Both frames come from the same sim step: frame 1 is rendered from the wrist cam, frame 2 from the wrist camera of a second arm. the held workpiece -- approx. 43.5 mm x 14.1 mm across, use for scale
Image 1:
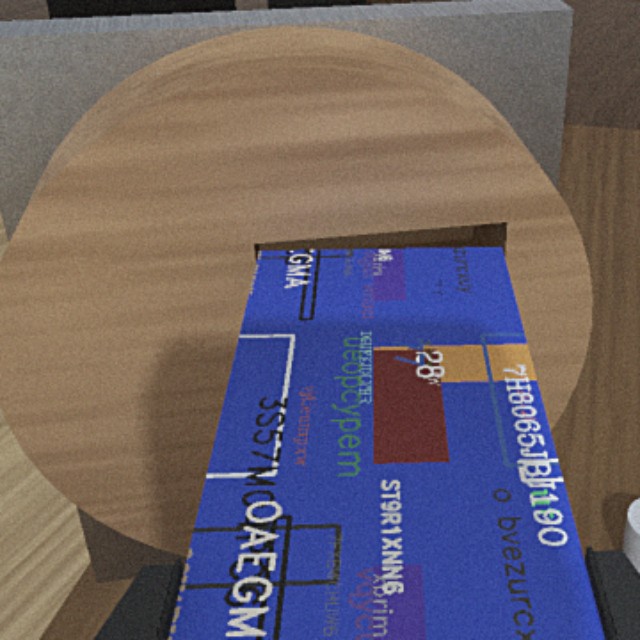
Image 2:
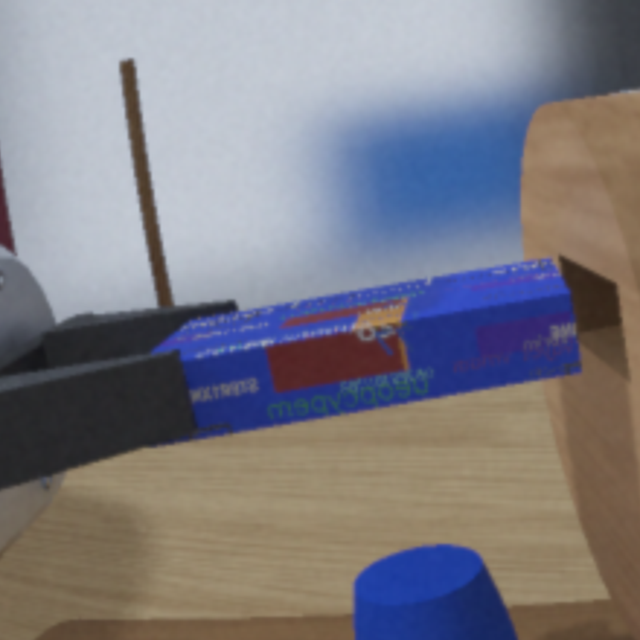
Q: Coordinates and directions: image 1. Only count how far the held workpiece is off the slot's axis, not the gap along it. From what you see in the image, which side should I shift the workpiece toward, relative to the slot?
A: The right
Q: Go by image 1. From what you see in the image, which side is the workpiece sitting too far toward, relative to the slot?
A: The left
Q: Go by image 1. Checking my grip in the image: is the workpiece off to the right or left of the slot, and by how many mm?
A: Left, 1 mm
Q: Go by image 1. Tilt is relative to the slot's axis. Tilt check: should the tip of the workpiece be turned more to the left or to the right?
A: left
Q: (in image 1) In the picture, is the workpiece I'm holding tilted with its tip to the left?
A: No
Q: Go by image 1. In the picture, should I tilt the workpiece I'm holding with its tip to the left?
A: Yes
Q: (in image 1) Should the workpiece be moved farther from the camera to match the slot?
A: Yes
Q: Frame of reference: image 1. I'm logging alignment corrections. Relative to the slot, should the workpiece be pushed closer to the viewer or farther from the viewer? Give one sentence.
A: It should be pushed farther from the viewer.
